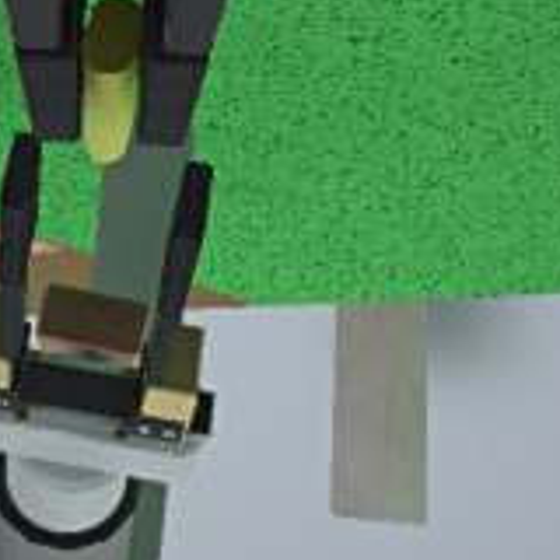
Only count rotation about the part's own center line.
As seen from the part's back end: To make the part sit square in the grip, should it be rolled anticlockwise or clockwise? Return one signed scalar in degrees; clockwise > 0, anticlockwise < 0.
-12
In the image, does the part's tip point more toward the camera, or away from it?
away
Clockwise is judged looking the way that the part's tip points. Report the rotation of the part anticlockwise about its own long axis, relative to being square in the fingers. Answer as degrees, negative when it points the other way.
-12
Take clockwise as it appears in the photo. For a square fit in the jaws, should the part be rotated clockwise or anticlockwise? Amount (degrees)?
anticlockwise, 12°
